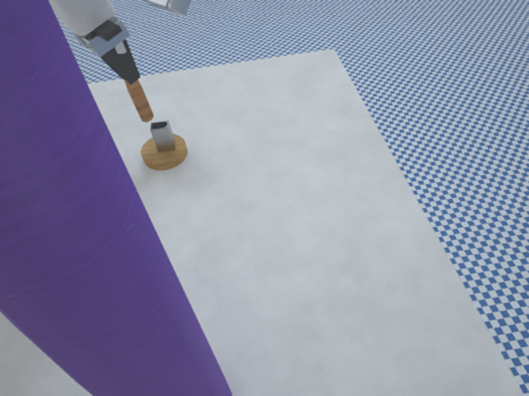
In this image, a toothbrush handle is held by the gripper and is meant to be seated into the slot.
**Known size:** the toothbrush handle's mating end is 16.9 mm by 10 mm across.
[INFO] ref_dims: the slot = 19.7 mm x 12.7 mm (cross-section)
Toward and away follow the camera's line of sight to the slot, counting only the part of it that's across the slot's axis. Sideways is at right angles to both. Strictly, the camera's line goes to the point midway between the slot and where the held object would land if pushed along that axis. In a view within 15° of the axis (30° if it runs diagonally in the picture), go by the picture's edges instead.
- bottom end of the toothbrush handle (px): (148,119)
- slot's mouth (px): (159,125)
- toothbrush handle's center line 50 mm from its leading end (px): (135,90)
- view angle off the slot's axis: 54°
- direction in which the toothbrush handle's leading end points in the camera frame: [0.03, 0.49, 0.87]
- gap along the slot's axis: 3 mm
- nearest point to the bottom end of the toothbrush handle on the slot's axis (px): (158,123)
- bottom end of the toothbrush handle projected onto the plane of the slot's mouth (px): (149,121)

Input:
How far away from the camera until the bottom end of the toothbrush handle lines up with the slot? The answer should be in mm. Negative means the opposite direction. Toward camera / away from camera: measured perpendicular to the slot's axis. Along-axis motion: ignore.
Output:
-13

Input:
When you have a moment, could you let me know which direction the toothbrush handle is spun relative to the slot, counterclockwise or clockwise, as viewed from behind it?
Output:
Counterclockwise

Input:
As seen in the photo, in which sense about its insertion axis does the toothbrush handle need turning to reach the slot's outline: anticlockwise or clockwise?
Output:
clockwise

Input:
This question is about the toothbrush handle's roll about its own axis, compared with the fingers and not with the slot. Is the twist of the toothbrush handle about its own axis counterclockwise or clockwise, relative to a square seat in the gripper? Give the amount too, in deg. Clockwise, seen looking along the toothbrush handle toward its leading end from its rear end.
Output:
Unclear from this view: somewhere between 13° clockwise and 16° counterclockwise. I'd look again from closer, or from another side.

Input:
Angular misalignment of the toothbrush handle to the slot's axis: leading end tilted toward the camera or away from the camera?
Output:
away

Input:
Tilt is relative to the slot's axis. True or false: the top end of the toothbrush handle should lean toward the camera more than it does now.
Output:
False

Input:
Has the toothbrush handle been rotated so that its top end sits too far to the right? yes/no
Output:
no
